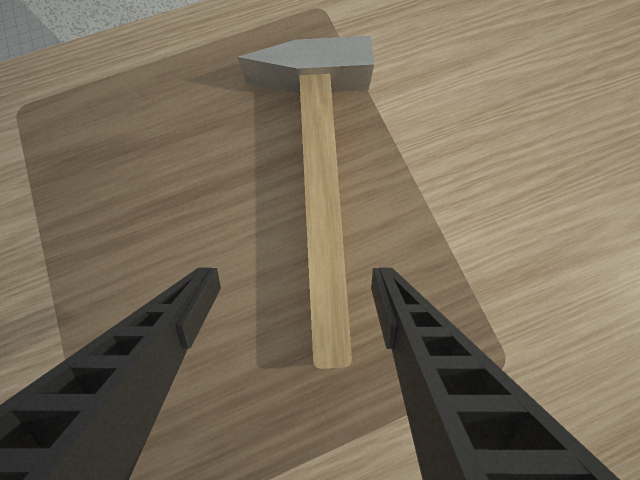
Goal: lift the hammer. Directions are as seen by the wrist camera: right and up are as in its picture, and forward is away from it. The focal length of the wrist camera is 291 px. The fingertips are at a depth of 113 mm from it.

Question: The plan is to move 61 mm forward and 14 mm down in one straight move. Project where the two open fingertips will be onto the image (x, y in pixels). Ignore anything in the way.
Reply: [255, 288] and [354, 288]

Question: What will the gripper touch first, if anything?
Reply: Nothing
